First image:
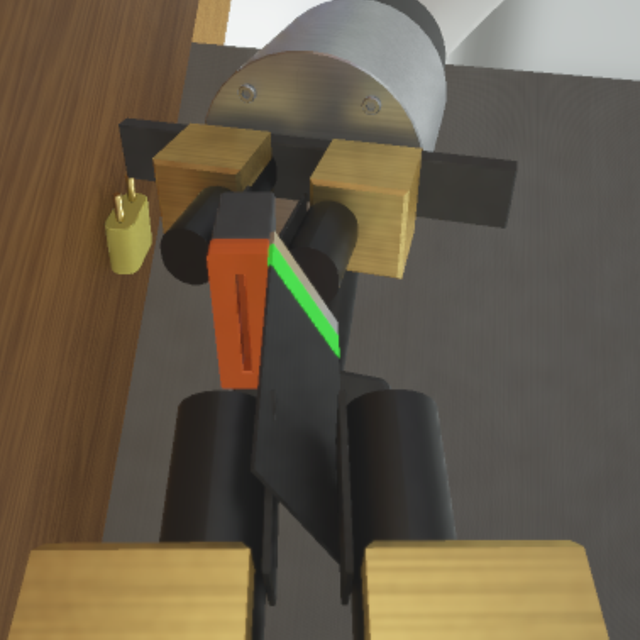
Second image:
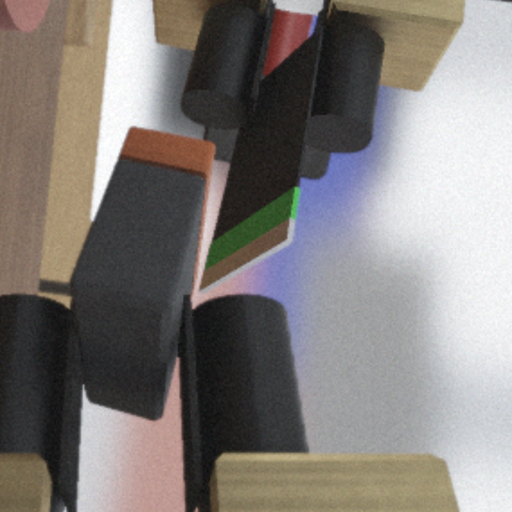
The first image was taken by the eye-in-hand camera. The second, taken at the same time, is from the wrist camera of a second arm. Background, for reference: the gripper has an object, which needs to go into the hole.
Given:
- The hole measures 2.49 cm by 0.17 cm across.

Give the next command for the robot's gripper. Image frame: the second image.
Twist the object 29° clockwise, as seen from its rear end. Shift the object 0.0130 m left and 0.0112 m towards the camera. Then guide it straight in.

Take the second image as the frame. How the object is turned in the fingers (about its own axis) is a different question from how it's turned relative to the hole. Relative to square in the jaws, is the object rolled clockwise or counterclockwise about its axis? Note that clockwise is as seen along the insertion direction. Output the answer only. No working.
counterclockwise
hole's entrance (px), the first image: (243, 326)
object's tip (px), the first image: (305, 279)
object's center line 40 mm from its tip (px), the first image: (304, 458)
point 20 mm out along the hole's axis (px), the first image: (233, 403)
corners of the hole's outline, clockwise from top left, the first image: (234, 275), (244, 275), (251, 371), (243, 371)
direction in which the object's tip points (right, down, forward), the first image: [0.00, -0.54, 0.84]
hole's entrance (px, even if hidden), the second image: (166, 211)
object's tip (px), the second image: (241, 269)
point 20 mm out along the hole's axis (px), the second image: (195, 115)
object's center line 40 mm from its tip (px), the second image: (276, 94)
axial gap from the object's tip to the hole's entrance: 0.0007 m
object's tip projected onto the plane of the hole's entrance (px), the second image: (240, 273)
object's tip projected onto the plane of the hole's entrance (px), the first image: (305, 277)

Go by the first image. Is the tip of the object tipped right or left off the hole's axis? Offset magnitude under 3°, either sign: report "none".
none
